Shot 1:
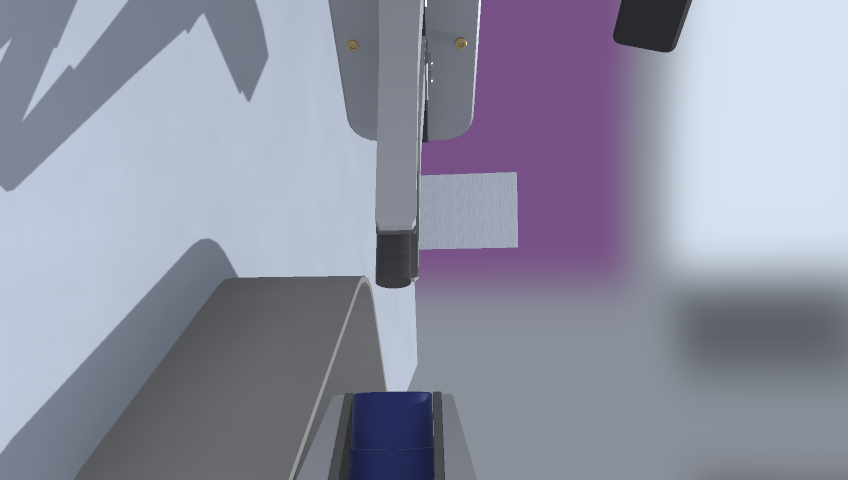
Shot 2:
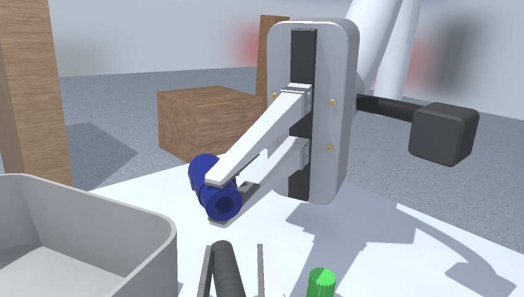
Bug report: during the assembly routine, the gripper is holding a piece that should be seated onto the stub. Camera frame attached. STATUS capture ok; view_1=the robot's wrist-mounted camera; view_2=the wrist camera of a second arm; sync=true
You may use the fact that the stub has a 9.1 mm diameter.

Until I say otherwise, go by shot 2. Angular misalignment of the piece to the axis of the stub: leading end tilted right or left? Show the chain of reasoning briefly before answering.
Leading end at [224, 205]
30 mm back along its center line: [208, 175]
If it were straight, that would be at [215, 174]
The difference has a component of 7.1 px left
At about 1.91 px/mm, that's 7.1 / 1.91 = 3.7 mm
Its back end leans asin(3.7 / 30) = 7° that way, so its leading end points right
=> right
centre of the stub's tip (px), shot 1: [393, 282]
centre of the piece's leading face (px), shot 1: [392, 393]
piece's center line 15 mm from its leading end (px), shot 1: [392, 466]
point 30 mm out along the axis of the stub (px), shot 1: [391, 405]
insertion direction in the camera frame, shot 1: [-0.01, -0.91, 0.42]
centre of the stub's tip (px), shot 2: [220, 249]
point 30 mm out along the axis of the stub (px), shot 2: [211, 206]
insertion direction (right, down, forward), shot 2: [0.25, 0.40, -0.88]
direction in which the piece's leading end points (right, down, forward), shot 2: [0.37, 0.38, -0.84]
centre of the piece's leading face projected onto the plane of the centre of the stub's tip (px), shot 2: [236, 245]
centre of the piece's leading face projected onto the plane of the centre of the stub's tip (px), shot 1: [394, 273]
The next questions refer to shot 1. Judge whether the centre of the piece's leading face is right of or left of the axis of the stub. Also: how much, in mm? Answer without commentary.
right, 0.2 mm
